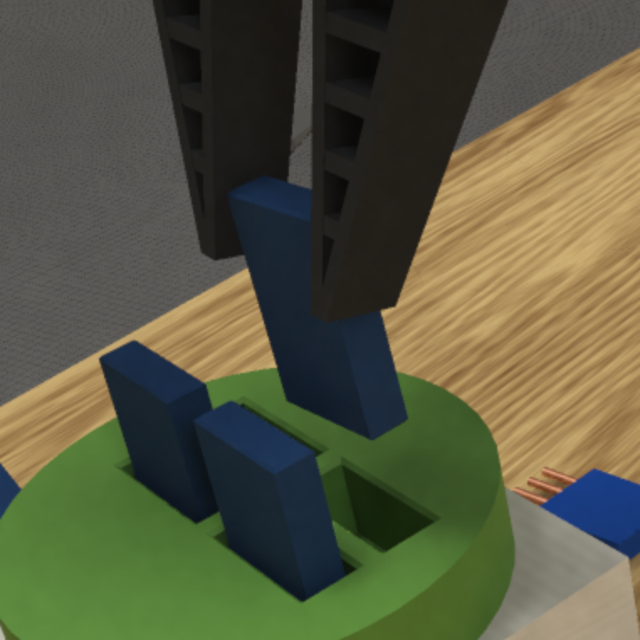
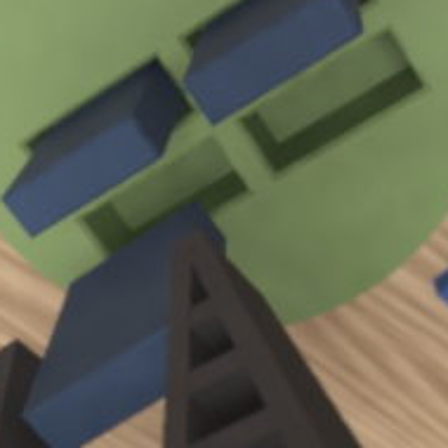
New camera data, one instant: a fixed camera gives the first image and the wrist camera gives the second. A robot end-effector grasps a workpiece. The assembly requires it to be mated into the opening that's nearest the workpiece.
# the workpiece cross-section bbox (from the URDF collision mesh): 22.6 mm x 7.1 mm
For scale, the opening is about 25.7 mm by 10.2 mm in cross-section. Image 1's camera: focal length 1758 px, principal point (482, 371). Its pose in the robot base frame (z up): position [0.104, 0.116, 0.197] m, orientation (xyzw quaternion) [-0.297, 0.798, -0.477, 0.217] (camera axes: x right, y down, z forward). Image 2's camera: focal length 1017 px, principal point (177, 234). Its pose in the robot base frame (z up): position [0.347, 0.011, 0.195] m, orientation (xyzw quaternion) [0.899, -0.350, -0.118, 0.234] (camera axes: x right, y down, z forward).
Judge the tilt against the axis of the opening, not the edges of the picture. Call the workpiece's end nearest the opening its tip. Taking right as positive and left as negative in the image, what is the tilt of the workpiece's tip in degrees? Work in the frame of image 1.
2°
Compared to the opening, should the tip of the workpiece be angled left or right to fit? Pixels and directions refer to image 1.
Left.
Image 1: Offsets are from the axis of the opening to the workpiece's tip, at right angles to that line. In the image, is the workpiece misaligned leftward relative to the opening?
No
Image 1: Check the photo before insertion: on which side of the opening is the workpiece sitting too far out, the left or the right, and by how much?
The right, 1 mm
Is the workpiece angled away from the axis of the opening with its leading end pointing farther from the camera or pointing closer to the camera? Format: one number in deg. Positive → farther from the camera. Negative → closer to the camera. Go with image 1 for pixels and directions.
-4
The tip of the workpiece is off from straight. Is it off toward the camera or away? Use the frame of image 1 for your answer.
toward
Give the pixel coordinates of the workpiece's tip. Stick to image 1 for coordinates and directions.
(346, 412)
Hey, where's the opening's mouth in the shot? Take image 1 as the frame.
(360, 503)
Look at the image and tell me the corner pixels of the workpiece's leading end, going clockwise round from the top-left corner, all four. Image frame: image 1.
(292, 403), (322, 386), (404, 422), (372, 440)
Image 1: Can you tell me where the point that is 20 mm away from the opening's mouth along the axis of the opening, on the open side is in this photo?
(335, 397)
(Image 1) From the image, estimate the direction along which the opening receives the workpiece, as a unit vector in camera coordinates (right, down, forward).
[0.16, 0.84, 0.51]
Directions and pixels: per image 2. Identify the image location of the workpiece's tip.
(147, 259)
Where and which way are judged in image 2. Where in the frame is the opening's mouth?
(163, 205)
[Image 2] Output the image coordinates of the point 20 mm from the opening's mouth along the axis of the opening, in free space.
(144, 261)
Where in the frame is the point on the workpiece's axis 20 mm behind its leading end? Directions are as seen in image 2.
(134, 323)
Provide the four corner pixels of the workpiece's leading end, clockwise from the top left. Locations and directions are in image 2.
(75, 281), (196, 202), (221, 235), (101, 312)
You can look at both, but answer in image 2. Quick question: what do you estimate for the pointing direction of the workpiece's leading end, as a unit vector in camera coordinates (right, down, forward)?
[0.06, -0.38, 0.92]
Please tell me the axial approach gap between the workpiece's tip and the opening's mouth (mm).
17
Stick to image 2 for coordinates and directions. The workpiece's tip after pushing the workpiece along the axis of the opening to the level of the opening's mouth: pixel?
(163, 212)
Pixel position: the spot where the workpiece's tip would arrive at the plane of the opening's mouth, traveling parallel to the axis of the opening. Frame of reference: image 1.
(367, 502)
